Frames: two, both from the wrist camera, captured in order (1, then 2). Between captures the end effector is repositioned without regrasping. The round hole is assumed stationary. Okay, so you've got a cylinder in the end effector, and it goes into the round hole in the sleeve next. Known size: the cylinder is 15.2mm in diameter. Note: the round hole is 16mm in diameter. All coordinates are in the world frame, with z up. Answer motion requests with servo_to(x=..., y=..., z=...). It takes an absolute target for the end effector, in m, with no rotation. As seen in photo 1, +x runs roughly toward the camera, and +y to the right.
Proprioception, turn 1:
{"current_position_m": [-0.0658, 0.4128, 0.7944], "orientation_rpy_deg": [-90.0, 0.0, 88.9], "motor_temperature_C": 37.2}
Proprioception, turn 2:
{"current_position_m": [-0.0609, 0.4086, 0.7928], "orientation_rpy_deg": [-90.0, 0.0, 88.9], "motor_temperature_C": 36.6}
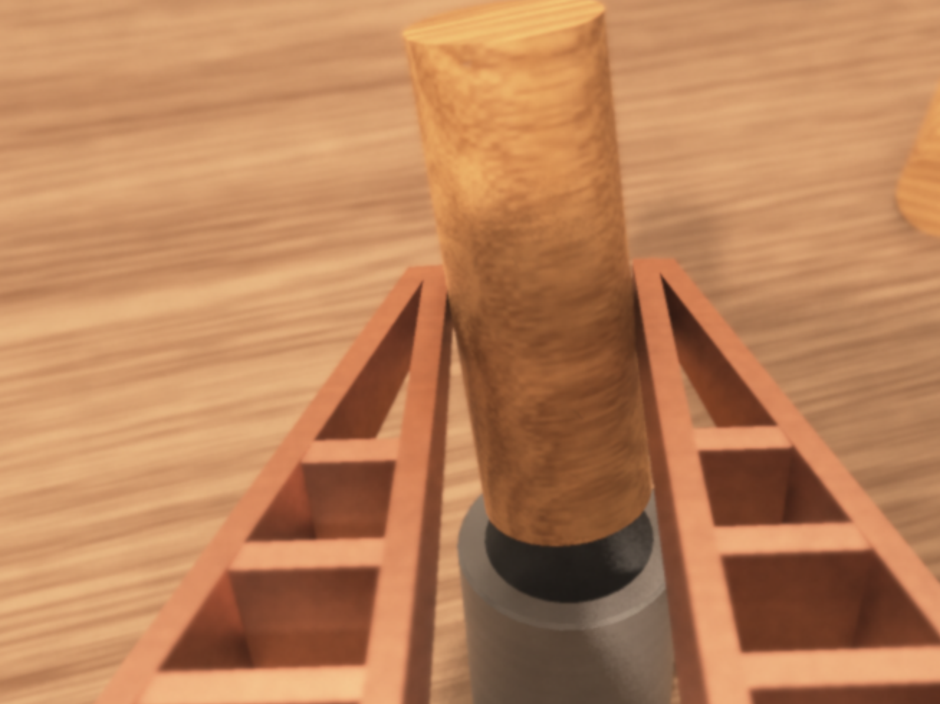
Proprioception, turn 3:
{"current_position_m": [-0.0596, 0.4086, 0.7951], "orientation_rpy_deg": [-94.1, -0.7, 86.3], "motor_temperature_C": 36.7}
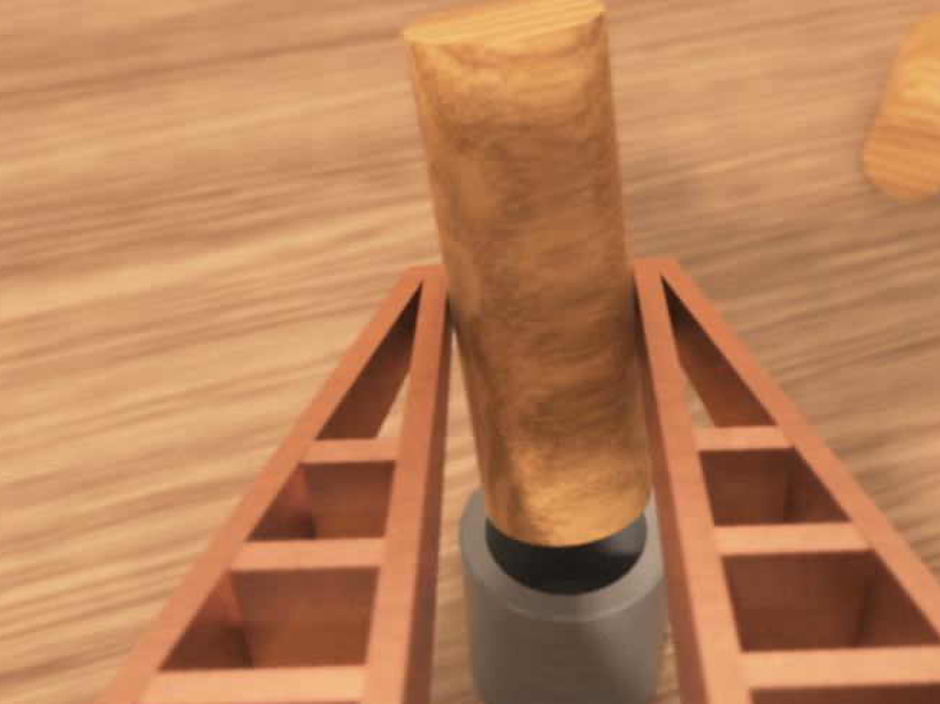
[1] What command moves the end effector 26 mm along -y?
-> servo_to(x=-0.0596, y=0.3826, z=0.7951)
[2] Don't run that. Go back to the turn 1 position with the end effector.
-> servo_to(x=-0.0658, y=0.4128, z=0.7944)
